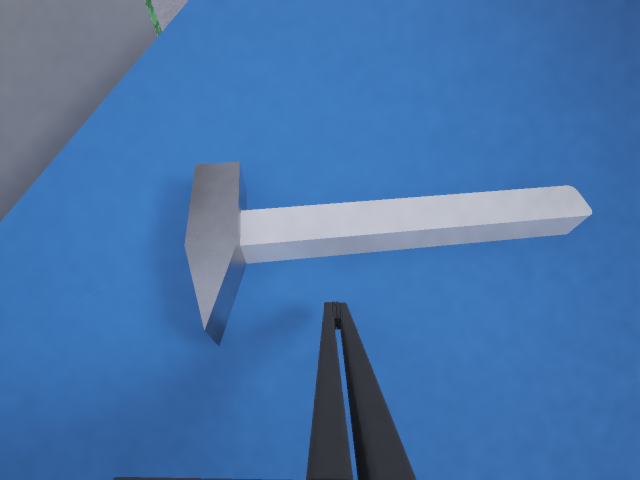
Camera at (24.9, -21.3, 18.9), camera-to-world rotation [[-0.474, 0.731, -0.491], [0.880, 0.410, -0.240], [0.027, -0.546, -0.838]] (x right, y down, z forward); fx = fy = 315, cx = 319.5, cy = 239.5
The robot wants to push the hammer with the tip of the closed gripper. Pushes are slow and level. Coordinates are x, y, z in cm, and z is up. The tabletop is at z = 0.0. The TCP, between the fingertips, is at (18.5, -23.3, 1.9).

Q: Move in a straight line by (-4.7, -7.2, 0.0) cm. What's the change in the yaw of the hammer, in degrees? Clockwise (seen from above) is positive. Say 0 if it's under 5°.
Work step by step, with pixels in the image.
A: The push goes from (335, 306) to (273, 203).
In the image, it goes mostly up.
The center of mass is at (243, 230). Projected to the push's height, it's at (242, 226).
The push's line passes right of the center of mass.
Pushing up, right of the center of mass, turns it counterclockwise.
Answer: -33
